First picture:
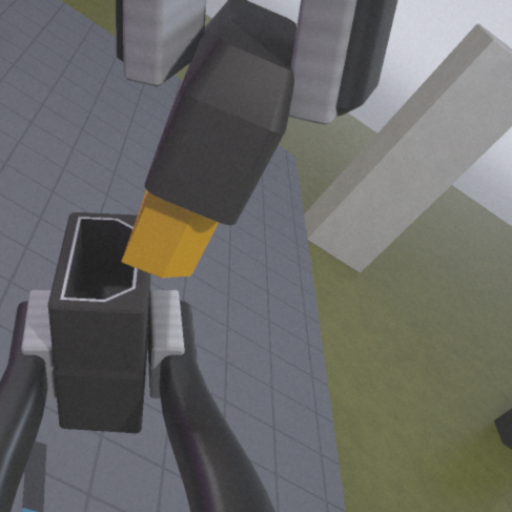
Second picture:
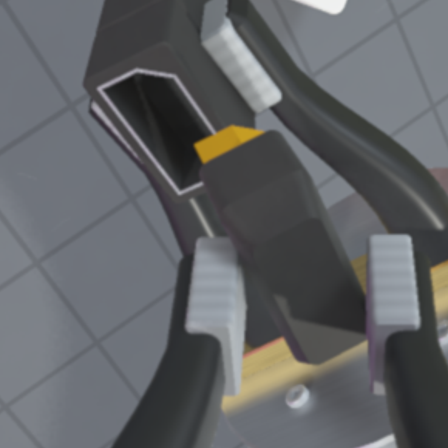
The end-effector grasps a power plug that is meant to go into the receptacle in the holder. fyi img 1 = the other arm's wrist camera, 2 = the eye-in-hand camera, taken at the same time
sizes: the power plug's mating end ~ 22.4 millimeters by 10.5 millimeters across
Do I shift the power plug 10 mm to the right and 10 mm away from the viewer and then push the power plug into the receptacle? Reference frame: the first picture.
Not yet. That move goes the wrong way. Tilt the power plug's rear end 19° to the left, pivoting on its tip. Turn it 7° anticlockwise, as seen from its rear end. Move the power plug 10 mm to the left and 10 mm away from the viewer. Then push it straight in.
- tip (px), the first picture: (165, 236)
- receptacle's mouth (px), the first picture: (104, 257)
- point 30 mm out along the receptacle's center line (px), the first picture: (100, 98)
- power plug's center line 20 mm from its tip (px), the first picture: (217, 125)
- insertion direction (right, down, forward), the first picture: [0.00, 0.74, 0.67]
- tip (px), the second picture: (254, 186)
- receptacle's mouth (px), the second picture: (171, 129)
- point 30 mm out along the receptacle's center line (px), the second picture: (154, 248)
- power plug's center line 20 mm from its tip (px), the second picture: (287, 245)
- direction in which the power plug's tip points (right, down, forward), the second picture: [-0.29, -0.51, 0.81]
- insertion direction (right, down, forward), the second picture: [-0.03, -0.68, 0.73]
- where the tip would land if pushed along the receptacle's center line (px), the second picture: (255, 143)
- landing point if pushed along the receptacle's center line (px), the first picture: (162, 293)
